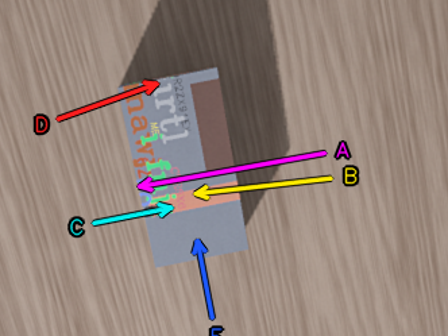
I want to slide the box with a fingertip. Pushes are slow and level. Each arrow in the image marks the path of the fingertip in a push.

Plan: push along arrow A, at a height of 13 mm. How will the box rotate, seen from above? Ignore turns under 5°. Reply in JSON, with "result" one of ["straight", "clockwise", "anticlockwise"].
{"result": "clockwise"}
